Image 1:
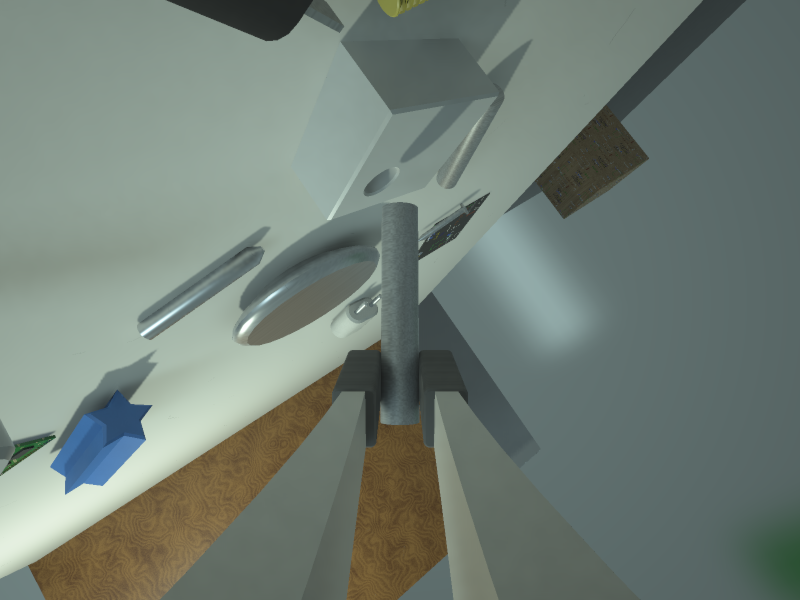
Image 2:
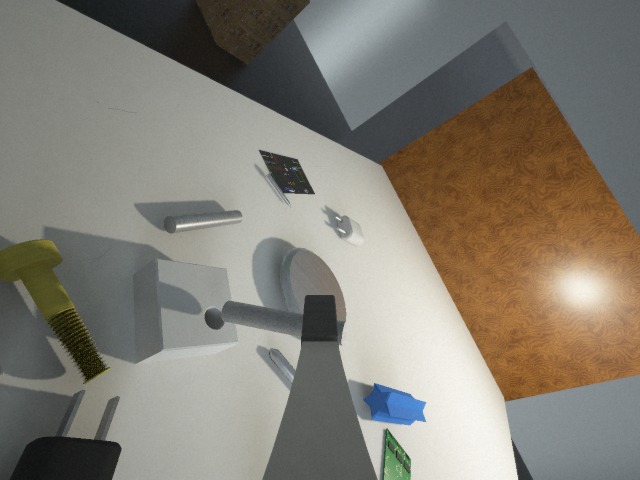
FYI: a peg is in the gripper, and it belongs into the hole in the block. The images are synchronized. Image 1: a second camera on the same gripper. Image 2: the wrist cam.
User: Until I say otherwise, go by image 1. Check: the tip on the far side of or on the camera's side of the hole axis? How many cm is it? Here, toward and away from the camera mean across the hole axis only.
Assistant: 0.0 cm
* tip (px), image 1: [400, 208]
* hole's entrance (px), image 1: [381, 182]
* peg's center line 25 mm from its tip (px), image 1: [400, 290]
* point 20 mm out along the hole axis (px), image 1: [418, 234]
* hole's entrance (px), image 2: [214, 317]
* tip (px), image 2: [227, 311]
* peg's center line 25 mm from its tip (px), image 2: [270, 319]
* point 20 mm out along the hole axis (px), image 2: [239, 304]
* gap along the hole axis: 1.0 cm
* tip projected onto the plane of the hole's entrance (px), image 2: [215, 317]
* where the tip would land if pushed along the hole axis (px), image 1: [381, 182]
